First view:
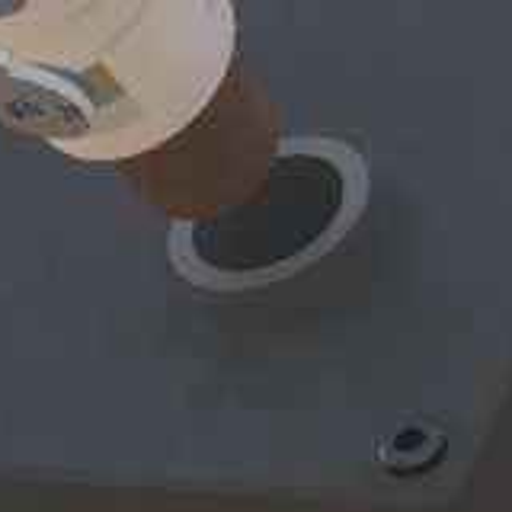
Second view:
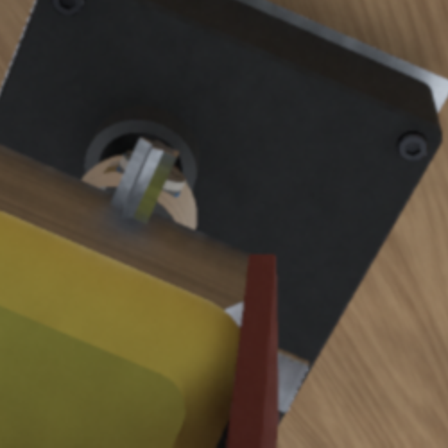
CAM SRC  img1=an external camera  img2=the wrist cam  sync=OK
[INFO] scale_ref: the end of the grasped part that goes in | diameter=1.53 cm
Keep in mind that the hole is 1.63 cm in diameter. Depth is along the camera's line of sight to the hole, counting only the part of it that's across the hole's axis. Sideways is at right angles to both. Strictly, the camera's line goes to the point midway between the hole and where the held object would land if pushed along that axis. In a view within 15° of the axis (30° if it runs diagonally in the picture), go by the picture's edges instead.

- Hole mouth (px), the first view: x=267, y=211
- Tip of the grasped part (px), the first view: x=210, y=153
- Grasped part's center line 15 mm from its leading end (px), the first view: x=139, y=69
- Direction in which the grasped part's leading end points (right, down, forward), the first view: [0.35, 0.31, 0.88]
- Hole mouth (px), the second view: x=140, y=169
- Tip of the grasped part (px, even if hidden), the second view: x=145, y=192
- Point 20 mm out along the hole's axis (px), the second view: x=121, y=227
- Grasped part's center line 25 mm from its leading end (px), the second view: x=126, y=230
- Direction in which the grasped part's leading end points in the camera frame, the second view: [-0.05, -0.07, 1.00]
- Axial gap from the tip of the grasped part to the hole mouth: 8.7 mm
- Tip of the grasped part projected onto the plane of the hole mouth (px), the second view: x=152, y=169
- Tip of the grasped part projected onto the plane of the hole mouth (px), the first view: x=245, y=219
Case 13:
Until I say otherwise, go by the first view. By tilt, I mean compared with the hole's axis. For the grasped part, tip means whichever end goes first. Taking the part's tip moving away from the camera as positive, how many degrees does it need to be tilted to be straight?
-15°
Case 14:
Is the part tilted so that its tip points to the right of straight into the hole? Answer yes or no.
yes
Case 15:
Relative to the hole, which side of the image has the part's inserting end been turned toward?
Right
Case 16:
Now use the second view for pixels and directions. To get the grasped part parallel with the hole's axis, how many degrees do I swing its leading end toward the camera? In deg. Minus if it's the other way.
17
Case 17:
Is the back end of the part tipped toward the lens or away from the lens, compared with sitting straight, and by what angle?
Toward the lens, 17°
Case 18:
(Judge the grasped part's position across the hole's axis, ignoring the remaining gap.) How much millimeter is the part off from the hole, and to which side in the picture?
2.2 mm to the right
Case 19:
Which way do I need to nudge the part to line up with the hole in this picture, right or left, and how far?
Left, 2.2 mm
